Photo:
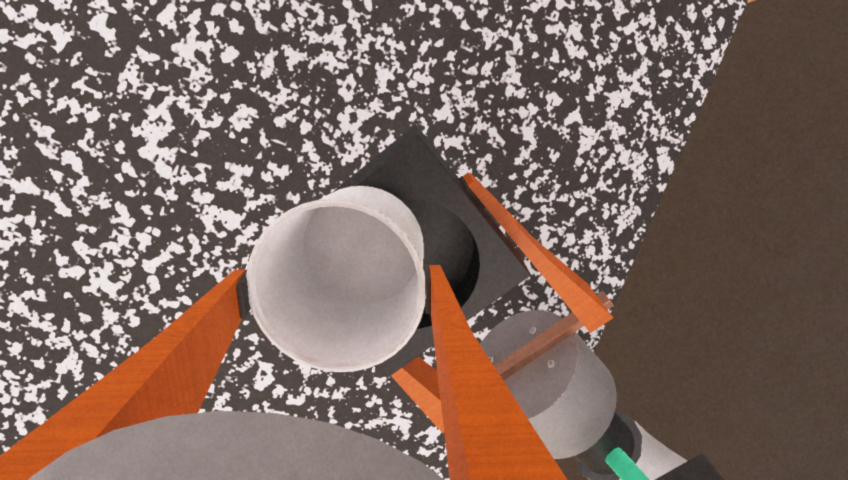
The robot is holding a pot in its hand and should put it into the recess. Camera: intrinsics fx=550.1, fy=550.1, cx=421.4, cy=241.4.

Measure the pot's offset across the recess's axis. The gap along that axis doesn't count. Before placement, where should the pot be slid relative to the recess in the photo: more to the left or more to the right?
It should be slid more to the right.

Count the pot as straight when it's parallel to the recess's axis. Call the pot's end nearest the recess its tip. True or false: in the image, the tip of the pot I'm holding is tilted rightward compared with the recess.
True

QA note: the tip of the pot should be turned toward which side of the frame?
Left

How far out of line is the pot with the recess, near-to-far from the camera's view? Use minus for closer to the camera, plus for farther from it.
-11.1 mm

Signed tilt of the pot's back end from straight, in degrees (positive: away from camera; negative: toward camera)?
-7.0°

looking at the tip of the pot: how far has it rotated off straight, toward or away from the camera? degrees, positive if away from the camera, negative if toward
+7.0°

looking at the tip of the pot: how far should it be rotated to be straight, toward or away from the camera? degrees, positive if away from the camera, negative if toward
-7.0°
